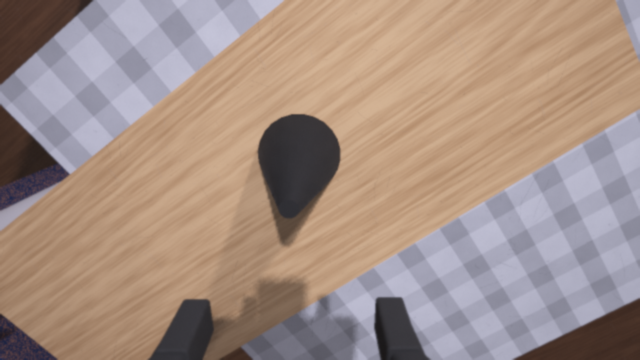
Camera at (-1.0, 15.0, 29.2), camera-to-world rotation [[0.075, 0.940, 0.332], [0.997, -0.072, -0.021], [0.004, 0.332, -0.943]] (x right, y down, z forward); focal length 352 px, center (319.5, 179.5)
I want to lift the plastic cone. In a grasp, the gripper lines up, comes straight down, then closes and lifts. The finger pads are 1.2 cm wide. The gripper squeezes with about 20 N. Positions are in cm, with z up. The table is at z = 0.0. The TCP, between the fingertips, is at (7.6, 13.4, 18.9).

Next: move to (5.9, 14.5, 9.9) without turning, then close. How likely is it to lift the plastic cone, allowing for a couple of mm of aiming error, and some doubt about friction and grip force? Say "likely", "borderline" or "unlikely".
unlikely

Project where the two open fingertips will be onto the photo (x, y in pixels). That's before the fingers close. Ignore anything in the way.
(269, 182) and (368, 180)

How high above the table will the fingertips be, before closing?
9.9 cm

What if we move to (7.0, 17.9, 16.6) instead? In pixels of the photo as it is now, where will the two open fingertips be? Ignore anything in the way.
(332, 258) and (474, 256)

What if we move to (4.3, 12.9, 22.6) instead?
(119, 311) and (373, 309)
